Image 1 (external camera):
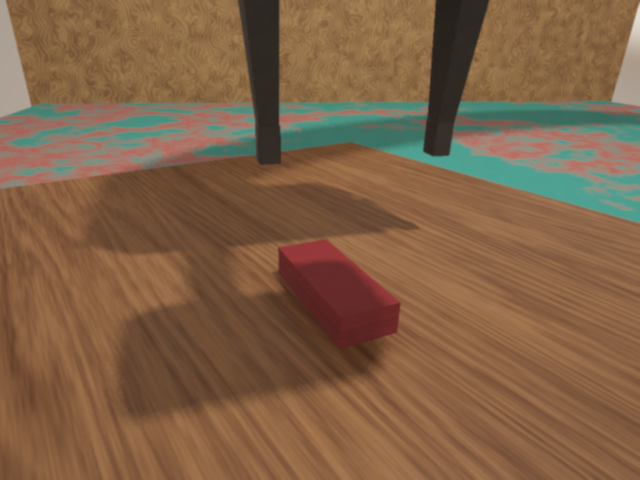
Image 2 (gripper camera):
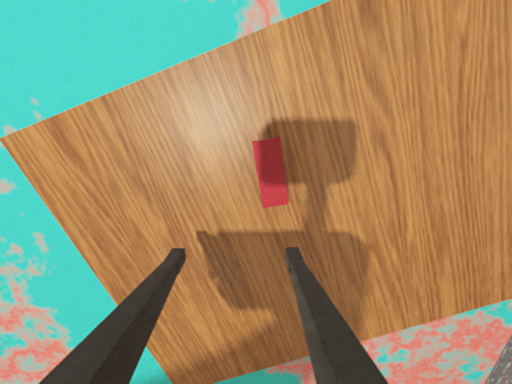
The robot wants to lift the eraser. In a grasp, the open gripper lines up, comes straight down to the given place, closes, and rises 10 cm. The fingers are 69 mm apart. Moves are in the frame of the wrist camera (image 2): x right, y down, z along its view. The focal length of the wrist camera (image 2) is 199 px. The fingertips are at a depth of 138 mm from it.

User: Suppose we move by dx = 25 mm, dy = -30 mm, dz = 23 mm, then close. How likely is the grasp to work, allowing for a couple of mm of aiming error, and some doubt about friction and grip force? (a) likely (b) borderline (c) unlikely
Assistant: b

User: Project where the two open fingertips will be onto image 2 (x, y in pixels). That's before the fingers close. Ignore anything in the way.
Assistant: [226, 208] and [310, 208]

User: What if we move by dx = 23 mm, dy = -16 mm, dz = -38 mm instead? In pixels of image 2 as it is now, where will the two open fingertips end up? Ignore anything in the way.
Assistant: [205, 244] and [341, 244]

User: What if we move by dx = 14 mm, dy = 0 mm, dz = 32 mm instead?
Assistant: [215, 241] and [296, 241]

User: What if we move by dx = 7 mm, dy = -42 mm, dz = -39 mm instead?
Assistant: [173, 193] and [311, 193]

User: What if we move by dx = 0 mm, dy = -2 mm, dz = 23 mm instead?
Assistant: [195, 243] and [281, 242]
